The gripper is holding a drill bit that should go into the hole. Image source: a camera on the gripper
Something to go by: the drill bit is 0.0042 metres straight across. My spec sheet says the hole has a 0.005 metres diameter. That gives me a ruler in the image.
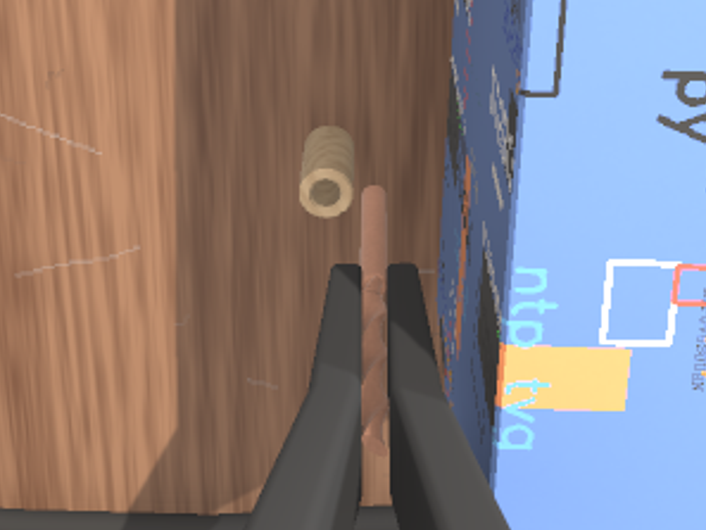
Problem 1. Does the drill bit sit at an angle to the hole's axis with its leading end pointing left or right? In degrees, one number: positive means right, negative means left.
0
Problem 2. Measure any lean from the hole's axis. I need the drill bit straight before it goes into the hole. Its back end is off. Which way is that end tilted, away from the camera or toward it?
Away from the camera.
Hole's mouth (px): (326, 194)
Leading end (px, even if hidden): (374, 195)
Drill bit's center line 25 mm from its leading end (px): (374, 274)
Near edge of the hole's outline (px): (326, 181)
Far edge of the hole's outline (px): (325, 207)
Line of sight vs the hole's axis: 26 degrees
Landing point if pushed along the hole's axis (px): (374, 194)
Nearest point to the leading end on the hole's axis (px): (325, 195)
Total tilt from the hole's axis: 2 degrees
